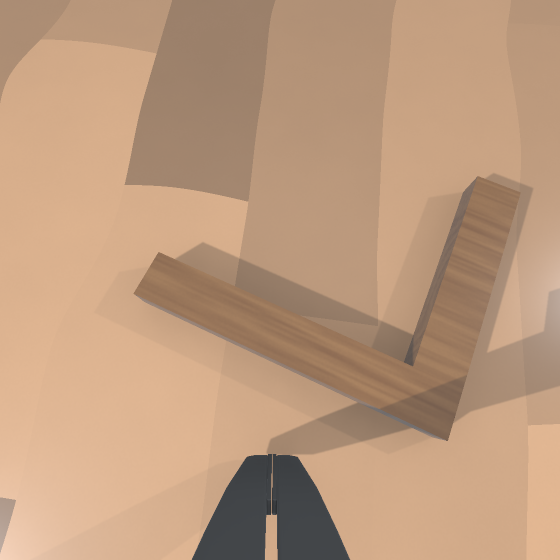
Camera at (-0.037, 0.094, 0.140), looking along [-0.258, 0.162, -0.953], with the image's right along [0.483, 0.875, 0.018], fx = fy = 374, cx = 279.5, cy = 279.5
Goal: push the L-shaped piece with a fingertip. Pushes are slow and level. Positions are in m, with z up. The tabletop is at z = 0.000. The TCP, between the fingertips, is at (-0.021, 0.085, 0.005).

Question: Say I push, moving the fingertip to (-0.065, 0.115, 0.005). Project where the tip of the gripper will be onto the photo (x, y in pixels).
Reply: (285, 304)

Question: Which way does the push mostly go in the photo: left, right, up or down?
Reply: up

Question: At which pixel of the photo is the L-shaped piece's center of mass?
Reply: (365, 314)

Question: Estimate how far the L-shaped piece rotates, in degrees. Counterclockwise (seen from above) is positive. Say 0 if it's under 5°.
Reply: -17
